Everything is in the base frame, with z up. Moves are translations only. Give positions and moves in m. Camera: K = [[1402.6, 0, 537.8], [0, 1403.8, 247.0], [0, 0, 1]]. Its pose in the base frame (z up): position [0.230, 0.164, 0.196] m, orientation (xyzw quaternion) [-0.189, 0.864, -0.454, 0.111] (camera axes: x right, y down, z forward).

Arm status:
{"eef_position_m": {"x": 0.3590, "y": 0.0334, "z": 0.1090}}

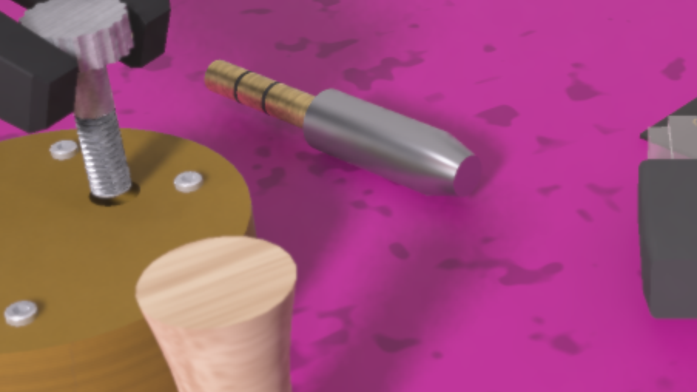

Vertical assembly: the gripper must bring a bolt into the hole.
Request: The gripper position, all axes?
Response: {"x": 0.3590, "y": 0.0334, "z": 0.1090}
